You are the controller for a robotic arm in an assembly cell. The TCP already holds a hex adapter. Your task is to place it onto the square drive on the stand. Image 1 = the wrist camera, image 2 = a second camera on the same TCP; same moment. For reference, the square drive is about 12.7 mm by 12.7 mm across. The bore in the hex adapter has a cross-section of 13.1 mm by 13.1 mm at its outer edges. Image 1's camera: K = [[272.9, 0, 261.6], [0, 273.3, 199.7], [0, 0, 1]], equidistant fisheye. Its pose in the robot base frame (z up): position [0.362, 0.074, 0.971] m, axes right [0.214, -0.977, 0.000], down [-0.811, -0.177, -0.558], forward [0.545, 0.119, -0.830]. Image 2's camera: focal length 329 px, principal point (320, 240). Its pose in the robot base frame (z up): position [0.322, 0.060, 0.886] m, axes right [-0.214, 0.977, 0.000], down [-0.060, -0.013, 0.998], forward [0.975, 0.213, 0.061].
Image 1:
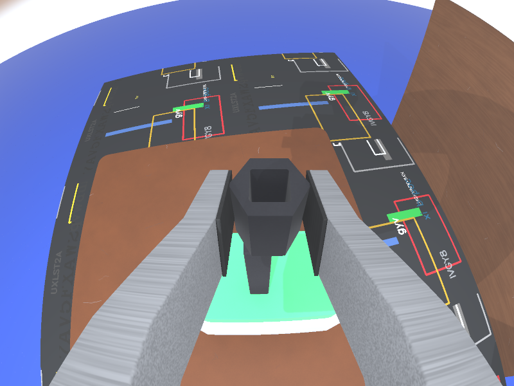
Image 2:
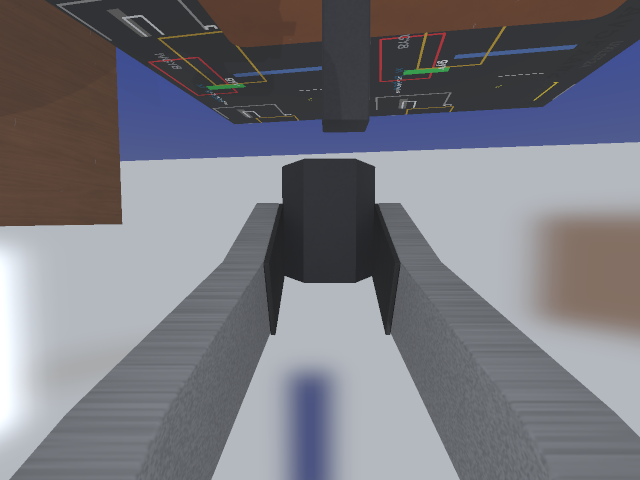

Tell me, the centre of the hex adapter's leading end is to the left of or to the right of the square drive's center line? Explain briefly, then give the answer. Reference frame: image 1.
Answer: Leading end at (268, 230), square drive at (257, 241)
Gap along the axis ≈ 11.2 mm
Pushed straight on, it lands at (267, 242)
Its miss has a component of 10.1 px to the right
Scale that way ≈ 2.22 px/mm
Offset = 10.1 / 2.22 = 4.5 mm
So: Right

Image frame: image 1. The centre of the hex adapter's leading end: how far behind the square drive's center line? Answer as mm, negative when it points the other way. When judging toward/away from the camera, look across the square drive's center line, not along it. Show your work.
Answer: Image 1: leading end at (268, 230), square drive at (257, 241)
Image 2: leading end at (328, 165), square drive at (344, 126)
Let g be the gap along the axis, d the offset away from image 1's camera, and s the offset to the right in image 1
s ≈ 4.6 mm
In image 1 it looks 4.3 mm out along the axis: 0.43 g + 0.9 d - 0.04 s = 4.3
In image 2 it looks 10.6 mm out along the axis: 0.96 g + 0.27 d - 0.02 s = 10.6
Solving: g = 11.2 mm, d = -0.4 mm
So: -0.4

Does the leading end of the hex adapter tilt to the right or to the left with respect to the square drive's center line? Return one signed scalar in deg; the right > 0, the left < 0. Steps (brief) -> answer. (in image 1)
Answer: Leading end at (268, 230)
30 mm back along its center line: (269, 187)
If it were straight, that would be at (269, 187)
The difference has a component of 0.0 px to the left
At about 3.1 px/mm, that's 0.0 / 3.1 = 0.0 mm
Its rear end leans asin(0.0 / 30) = 0° that way
So: 0

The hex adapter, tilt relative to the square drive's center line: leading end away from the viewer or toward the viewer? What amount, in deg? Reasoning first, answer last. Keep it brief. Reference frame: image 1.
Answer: Leading end at (268, 230)
30 mm back along its center line: (269, 187)
If it were straight, that would be at (269, 187)
The difference has a component of 0.0 px toward the viewer
At about 2.49 px/mm, that's 0.0 / 2.49 = 0.0 mm
Its rear end leans asin(0.0 / 30) = 0° that way
So: 0 degrees

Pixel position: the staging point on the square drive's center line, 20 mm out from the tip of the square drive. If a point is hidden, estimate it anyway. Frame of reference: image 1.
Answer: (256, 219)

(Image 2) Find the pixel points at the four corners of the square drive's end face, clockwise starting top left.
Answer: (321, 119), (370, 119), (364, 132), (322, 132)

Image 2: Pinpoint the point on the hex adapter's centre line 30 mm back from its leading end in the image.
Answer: (328, 270)

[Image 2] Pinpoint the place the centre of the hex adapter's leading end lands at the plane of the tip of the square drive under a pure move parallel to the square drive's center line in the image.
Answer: (328, 125)

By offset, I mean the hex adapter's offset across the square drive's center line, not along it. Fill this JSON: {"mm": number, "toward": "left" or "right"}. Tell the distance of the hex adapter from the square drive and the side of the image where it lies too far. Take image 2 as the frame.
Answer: {"mm": 4.5, "toward": "left"}

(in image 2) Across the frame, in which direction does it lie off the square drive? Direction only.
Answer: left
